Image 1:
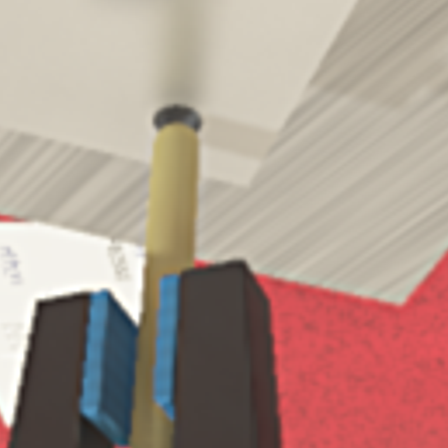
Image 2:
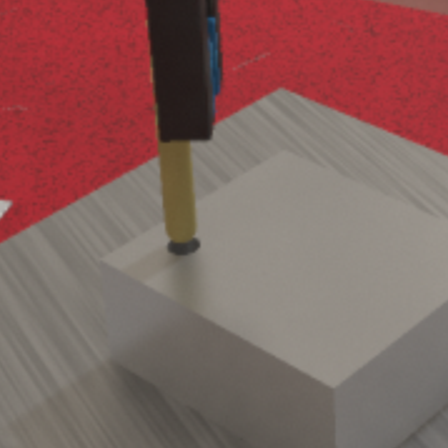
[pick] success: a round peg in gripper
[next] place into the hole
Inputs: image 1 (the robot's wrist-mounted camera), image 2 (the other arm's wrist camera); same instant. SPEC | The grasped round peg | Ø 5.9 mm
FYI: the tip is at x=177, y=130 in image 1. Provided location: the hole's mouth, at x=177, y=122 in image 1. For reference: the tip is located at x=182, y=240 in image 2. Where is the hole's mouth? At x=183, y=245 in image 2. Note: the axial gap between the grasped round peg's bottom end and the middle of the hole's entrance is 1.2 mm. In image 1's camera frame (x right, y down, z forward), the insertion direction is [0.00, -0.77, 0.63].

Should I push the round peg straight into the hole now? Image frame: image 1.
Yes. It's lined up and straight, so slide it straight in.
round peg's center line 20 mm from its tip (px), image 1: x=169, y=259
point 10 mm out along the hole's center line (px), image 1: x=173, y=183
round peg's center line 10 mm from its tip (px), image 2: x=178, y=194
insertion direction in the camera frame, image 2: [0.02, 0.92, 0.38]
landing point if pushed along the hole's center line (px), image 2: x=182, y=245
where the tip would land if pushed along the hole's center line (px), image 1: x=178, y=122
